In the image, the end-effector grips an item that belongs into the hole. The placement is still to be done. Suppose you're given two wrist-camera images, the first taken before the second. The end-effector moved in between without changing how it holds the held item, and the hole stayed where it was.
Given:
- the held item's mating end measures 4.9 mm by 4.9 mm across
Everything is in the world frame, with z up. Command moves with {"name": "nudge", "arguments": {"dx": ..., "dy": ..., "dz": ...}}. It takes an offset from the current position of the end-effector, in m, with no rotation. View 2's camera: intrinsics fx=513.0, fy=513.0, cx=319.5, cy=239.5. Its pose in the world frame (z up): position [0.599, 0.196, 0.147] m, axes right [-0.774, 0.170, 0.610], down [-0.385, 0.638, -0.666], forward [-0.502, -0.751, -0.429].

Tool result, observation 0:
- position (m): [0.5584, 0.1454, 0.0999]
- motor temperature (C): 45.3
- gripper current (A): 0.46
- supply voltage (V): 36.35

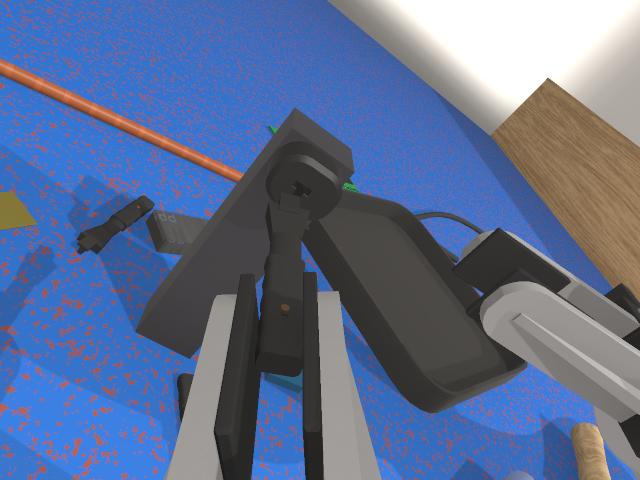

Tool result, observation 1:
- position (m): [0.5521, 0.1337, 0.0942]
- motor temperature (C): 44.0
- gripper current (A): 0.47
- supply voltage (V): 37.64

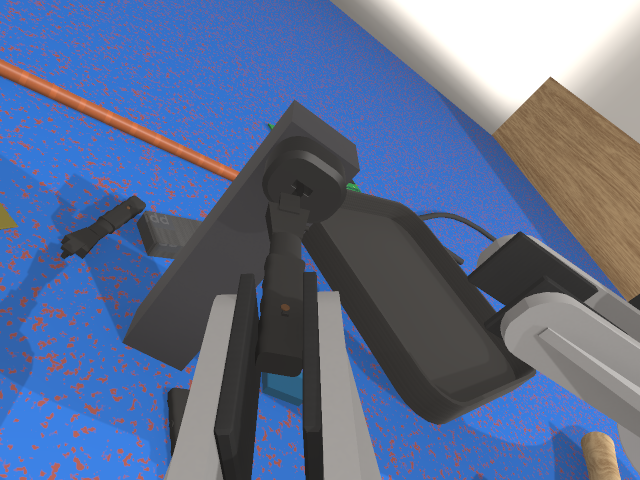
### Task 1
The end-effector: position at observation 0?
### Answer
[0.5584, 0.1454, 0.0999]
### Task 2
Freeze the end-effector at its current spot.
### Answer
{"name": "nudge", "arguments": {"dx": 0.0000, "dy": 0.0000, "dz": 0.0000}}
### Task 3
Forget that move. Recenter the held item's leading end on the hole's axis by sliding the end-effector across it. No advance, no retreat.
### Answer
{"name": "nudge", "arguments": {"dx": -0.0030, "dy": 0.0006, "dz": -0.0001}}
